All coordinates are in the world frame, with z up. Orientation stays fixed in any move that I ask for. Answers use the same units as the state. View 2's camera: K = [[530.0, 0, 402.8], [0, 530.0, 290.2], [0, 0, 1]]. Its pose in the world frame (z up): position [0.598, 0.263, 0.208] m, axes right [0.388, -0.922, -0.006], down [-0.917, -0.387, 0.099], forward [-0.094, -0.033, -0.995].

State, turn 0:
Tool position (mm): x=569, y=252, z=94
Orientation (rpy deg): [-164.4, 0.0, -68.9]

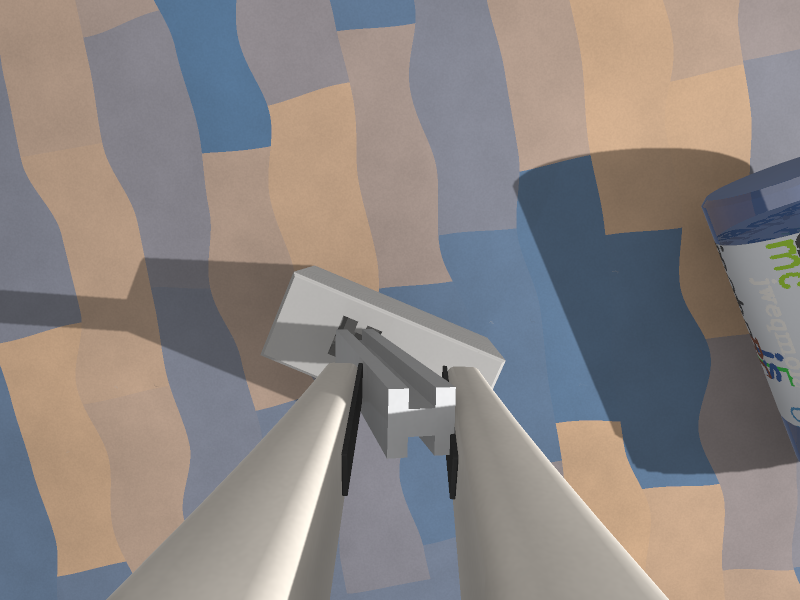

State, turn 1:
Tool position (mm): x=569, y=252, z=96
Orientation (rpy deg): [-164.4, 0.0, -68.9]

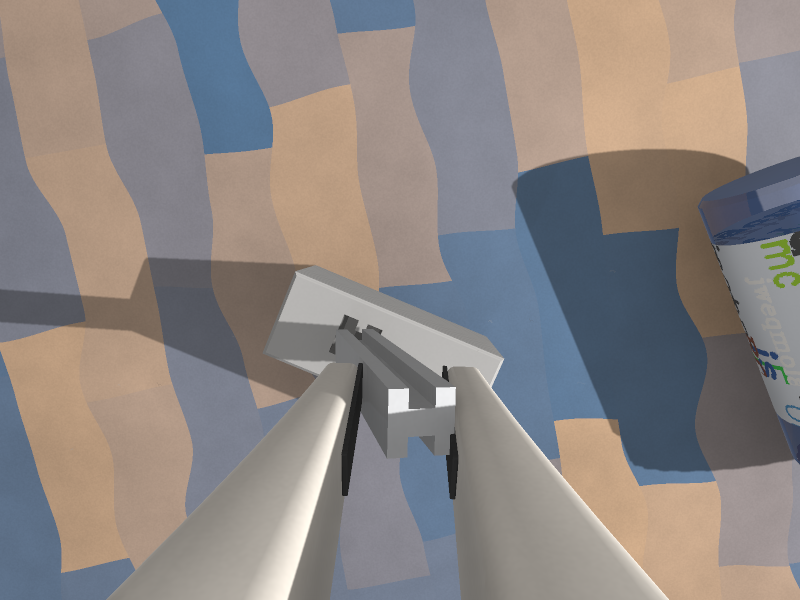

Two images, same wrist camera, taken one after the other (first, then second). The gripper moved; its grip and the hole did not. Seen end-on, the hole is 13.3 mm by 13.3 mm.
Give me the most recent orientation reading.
[-164.4, 0.0, -68.9]

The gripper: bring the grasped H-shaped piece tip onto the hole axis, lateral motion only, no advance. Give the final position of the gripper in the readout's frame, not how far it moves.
x=570, y=252, z=96
